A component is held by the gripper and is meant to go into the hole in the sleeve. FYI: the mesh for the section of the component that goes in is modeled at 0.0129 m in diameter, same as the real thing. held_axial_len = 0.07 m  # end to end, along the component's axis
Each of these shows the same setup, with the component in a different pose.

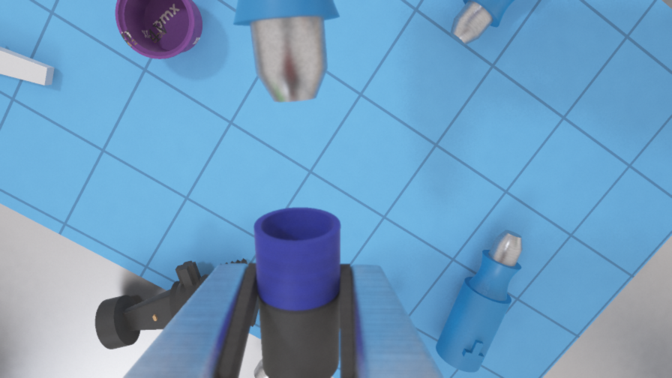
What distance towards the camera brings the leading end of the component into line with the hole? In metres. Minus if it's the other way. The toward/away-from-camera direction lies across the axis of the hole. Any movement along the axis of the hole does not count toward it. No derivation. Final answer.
-0.0002
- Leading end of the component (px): (295, 99)
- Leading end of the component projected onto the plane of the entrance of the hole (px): (298, 224)

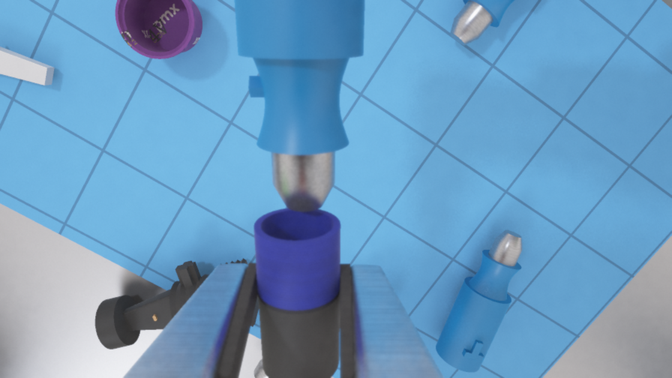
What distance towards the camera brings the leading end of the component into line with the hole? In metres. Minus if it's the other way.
0.0045
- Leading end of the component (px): (304, 204)
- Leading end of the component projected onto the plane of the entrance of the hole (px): (304, 214)
